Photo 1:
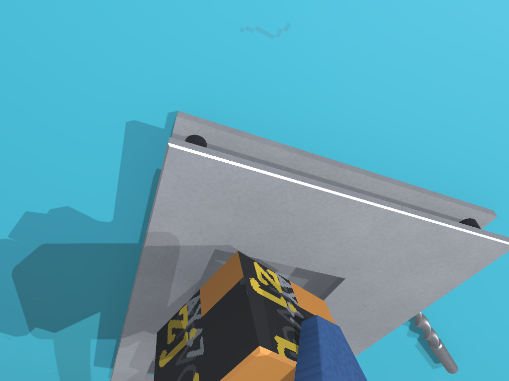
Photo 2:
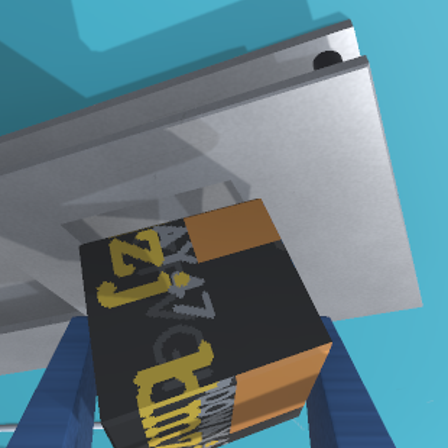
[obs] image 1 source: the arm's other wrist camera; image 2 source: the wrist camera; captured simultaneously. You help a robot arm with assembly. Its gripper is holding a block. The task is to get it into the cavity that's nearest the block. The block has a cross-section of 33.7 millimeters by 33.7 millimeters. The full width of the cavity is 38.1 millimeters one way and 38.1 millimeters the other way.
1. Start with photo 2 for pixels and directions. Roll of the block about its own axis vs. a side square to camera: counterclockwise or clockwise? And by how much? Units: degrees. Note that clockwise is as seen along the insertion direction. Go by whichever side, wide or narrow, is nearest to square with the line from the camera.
clockwise, 6 degrees

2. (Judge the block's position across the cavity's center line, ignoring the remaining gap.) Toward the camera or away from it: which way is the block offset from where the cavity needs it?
Toward

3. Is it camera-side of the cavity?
Yes.

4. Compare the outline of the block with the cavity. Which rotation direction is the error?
Clockwise

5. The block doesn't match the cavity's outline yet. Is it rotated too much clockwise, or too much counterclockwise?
It's rotated too much clockwise.

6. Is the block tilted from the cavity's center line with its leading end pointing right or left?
left

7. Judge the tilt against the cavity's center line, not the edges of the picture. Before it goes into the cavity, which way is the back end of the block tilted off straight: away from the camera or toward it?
The back end is tilted 2° toward the camera.
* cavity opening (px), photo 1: (258, 298)
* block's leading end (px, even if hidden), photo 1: (243, 314)
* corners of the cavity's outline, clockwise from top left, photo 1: (214, 249), (345, 278), (289, 334), (182, 315)
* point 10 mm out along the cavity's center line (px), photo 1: (258, 330)
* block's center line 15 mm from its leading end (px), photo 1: (253, 363)
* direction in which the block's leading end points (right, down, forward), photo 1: [-0.19, -0.48, 0.85]
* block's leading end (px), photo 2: (176, 266)
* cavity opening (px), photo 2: (180, 249)
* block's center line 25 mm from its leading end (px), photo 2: (215, 399)
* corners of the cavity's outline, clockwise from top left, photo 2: (59, 224), (230, 180), (286, 272), (145, 300)
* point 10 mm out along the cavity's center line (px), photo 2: (179, 293)
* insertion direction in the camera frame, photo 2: [0.00, -0.68, 0.73]
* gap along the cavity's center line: 6.8 mm
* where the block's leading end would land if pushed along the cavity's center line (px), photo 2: (177, 237)
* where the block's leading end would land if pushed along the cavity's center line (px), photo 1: (244, 292)
